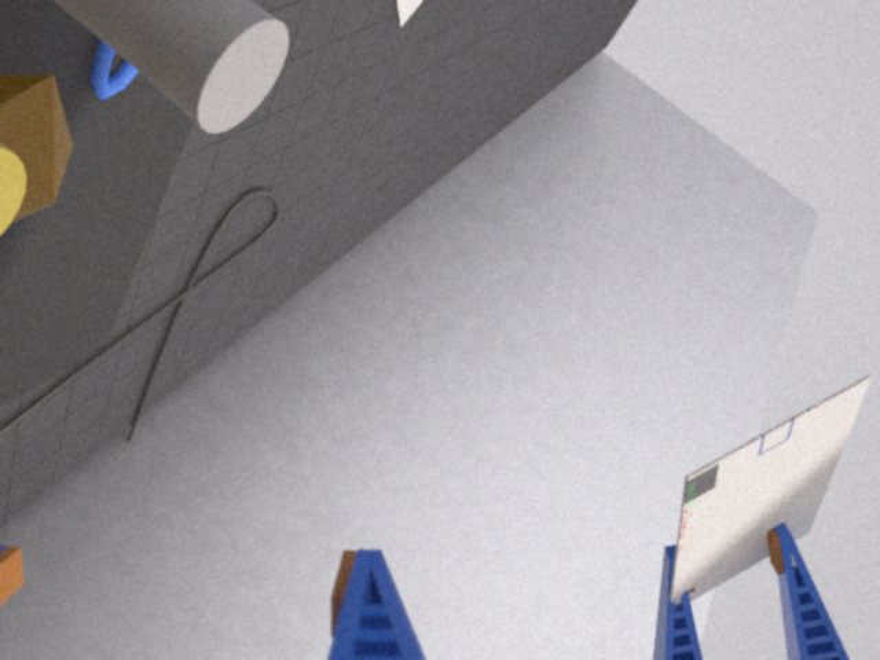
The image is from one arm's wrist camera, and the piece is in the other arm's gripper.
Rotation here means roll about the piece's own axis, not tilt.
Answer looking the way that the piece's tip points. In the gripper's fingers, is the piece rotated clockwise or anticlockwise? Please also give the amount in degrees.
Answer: clockwise, 20°
